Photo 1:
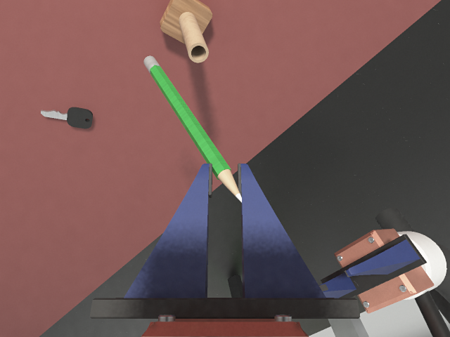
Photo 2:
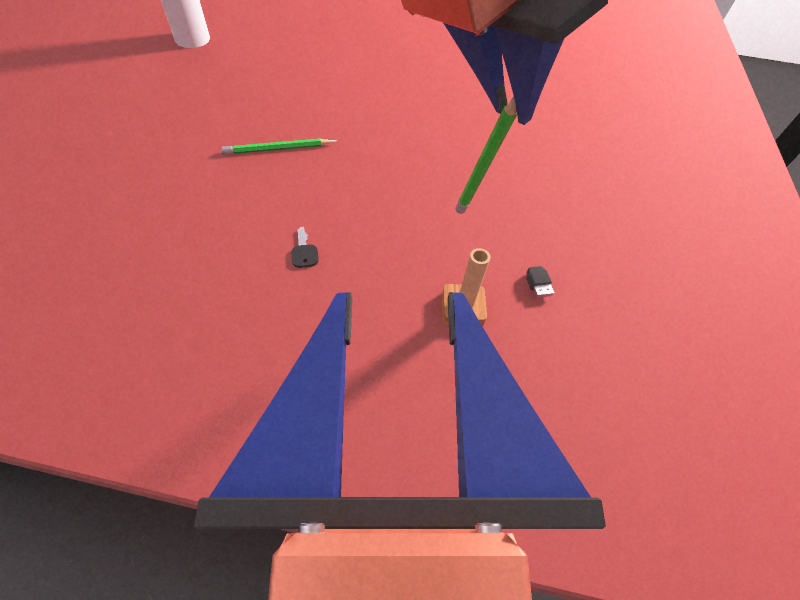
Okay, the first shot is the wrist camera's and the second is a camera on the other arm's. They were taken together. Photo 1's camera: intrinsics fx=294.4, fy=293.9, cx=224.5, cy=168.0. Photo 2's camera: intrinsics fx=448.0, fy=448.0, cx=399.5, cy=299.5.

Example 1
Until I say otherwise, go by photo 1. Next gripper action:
Tilt the held pencil's tail end 15.2° left and 6.7° closer to the camera, pivoting on its leading end. Shift the held pencil 31 mm right and 7 mm farther from the camera. Then slide it straight in.
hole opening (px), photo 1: (198, 53)
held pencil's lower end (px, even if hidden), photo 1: (149, 60)
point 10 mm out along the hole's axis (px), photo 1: (201, 60)
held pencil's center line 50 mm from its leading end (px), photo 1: (181, 110)
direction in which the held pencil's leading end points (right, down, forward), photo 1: [-0.47, -0.70, 0.53]
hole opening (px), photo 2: (480, 256)
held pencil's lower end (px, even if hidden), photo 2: (460, 209)
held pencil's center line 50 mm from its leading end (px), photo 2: (482, 166)
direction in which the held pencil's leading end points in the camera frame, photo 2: [-0.12, 0.30, 0.95]
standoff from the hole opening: 13 mm
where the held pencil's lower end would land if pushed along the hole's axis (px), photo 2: (457, 223)
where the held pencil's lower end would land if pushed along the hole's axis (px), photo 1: (148, 51)
